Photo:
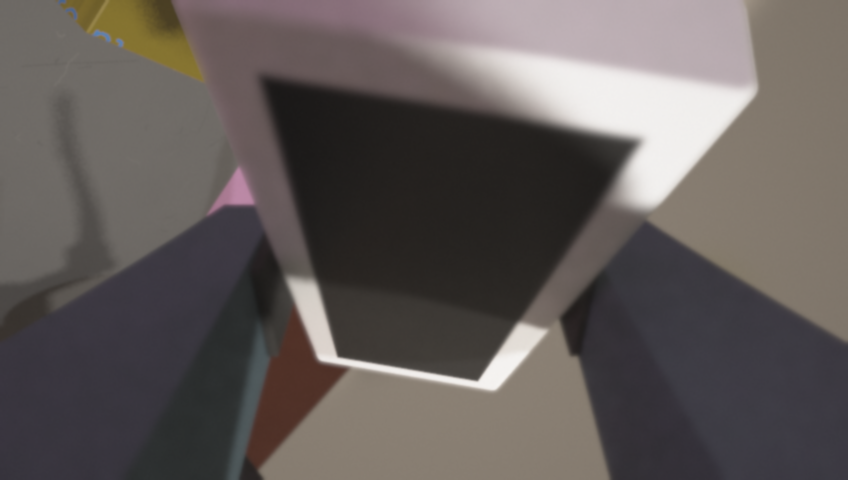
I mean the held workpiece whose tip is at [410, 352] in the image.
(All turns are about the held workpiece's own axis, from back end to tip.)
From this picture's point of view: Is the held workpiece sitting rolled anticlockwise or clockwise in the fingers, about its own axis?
clockwise
